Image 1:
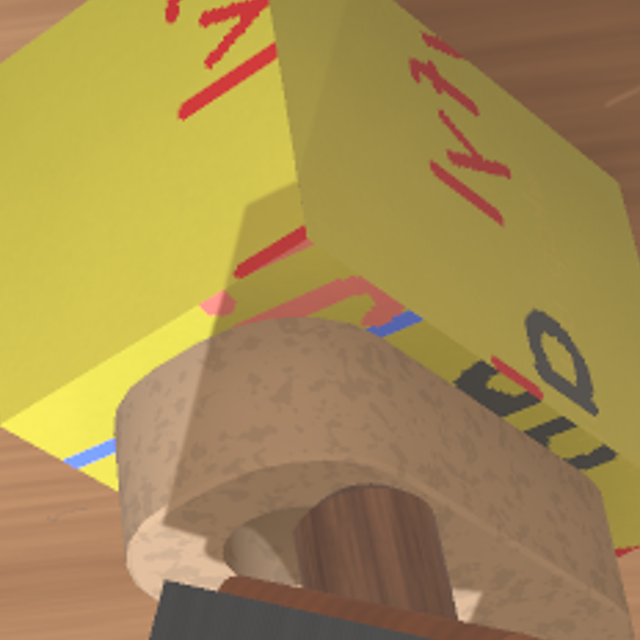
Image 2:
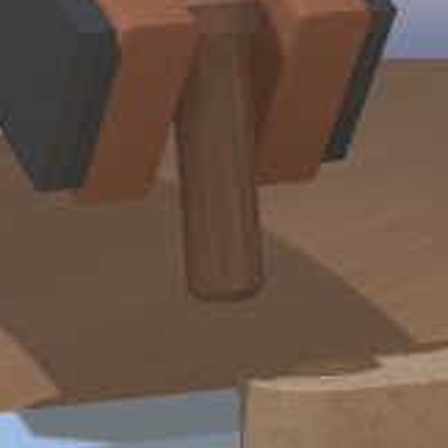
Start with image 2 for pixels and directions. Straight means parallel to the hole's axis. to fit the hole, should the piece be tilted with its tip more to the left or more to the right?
left
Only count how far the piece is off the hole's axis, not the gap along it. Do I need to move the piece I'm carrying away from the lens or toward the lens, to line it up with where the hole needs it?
I need to move it toward the lens.
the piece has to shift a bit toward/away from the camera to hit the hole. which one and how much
toward, 9 mm
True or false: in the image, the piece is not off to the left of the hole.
False
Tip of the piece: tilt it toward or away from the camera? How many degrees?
Away, 2°
